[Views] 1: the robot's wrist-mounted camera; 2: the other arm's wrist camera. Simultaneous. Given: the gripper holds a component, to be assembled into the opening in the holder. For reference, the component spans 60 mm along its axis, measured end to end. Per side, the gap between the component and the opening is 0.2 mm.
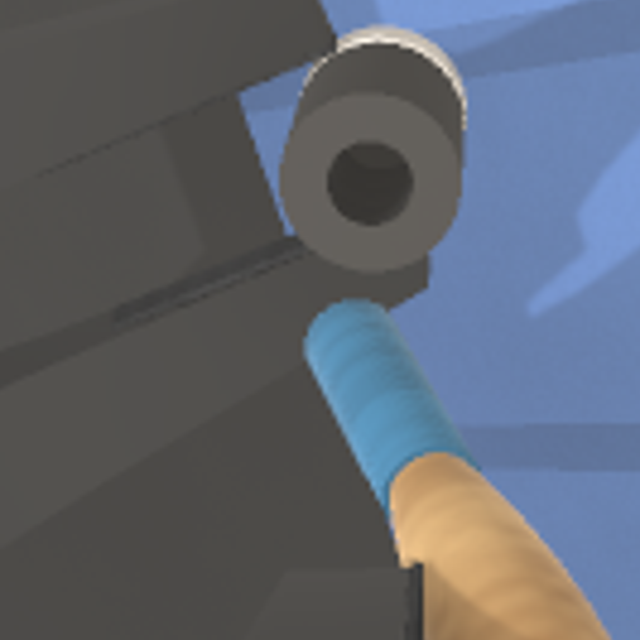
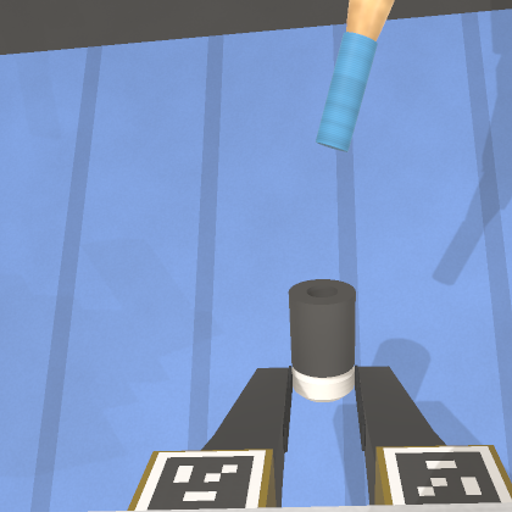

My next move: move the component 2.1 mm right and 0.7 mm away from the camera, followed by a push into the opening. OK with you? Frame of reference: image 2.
Not yet. That move goes the wrong way. Swing the component's rear end 16° left and 14° towards the camera, pivoting on its leading end. Move the component 2.1 mm left and 0.7 mm away from the camera. Then push it straight in.
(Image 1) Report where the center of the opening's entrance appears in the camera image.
(370, 183)
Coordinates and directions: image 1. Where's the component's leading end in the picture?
(350, 339)
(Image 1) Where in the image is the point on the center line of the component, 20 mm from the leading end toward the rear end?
(438, 502)
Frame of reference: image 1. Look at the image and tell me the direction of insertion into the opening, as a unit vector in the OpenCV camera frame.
[0.00, -0.43, 0.90]
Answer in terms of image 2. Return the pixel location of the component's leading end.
(331, 147)
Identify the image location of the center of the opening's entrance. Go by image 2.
(322, 291)
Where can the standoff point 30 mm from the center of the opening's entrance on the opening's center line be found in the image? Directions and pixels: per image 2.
(319, 139)
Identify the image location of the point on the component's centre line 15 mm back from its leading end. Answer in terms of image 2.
(354, 61)
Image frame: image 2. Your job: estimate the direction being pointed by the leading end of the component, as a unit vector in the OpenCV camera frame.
[-0.28, 0.93, 0.26]
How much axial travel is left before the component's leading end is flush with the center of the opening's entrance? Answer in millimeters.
28.7 mm
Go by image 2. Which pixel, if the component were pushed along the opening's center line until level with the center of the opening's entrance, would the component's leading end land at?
(332, 292)
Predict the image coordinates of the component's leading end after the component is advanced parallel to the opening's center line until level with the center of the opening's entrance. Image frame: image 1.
(372, 212)
